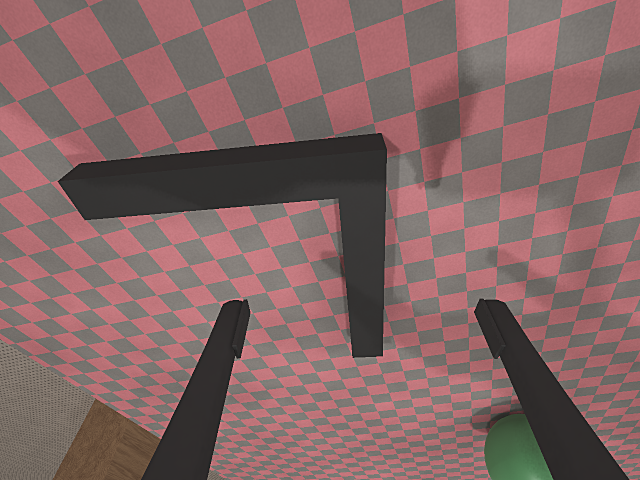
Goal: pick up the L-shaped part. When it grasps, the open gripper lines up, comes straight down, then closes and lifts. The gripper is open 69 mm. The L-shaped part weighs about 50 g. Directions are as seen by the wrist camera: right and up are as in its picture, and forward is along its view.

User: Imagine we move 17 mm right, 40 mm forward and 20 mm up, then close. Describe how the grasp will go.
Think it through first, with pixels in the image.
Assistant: Open fingertips: (308, 241) and (471, 240)
Their height above the table: 9 mm
Way in: clear.
The fingers overlap it by 5 mm from their tips.
Width at the pads: 17 mm
Once gripped, the pads press on it about 5° from head-on.
Weight: about 50 g
Center of mass: (302, 235), 25 mm horizontally from the middle of where it's gripped
The pads can hold that.
Answer: It's held firmly, and lifts cleanly.

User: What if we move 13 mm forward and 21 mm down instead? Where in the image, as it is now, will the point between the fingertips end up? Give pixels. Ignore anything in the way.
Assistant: (357, 360)

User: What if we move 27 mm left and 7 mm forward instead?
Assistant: (275, 301)

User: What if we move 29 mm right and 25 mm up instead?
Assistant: (458, 224)

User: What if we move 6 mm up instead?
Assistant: (361, 286)

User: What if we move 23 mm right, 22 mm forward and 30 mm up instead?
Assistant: (414, 211)

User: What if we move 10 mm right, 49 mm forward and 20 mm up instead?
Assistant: (369, 240)
